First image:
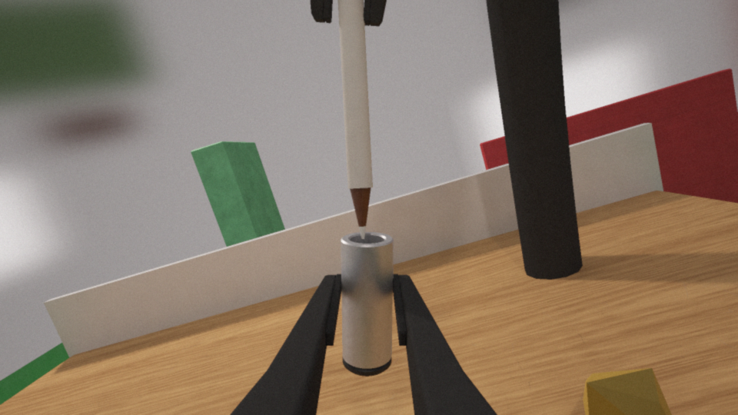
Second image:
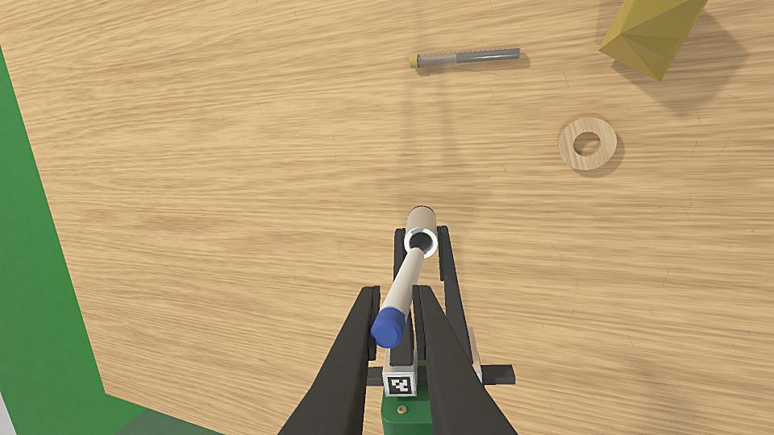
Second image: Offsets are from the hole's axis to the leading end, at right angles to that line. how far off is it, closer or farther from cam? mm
farther, 2.3 mm
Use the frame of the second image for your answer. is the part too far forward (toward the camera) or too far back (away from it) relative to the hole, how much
too far back, 2.3 mm
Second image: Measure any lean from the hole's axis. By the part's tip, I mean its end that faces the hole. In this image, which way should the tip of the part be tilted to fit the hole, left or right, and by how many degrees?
Left, 4 degrees
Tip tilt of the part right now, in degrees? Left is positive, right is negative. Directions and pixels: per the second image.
-4°
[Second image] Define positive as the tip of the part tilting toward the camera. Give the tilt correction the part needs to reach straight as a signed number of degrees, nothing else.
8
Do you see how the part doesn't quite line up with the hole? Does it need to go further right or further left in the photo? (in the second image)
It needs to go further right.
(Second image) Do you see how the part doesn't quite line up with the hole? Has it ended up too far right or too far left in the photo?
It's ended up too far left.
